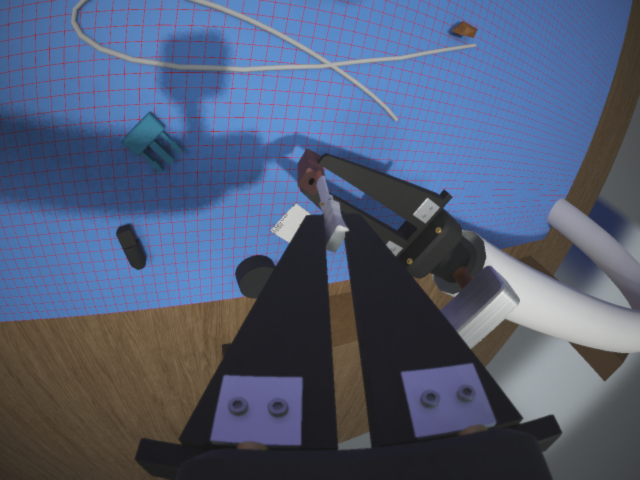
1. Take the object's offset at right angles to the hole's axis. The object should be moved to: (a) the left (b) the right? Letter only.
a

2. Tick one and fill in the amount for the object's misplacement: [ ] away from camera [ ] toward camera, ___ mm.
Toward camera, 5.1 mm

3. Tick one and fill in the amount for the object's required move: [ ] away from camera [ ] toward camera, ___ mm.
Away from camera, 5.1 mm

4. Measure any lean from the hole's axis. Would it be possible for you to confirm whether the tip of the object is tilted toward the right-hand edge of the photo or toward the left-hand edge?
It is tilted toward the left-hand edge.

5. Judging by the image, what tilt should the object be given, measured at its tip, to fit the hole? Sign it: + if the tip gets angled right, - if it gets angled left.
2.5°

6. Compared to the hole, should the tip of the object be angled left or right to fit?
Right.
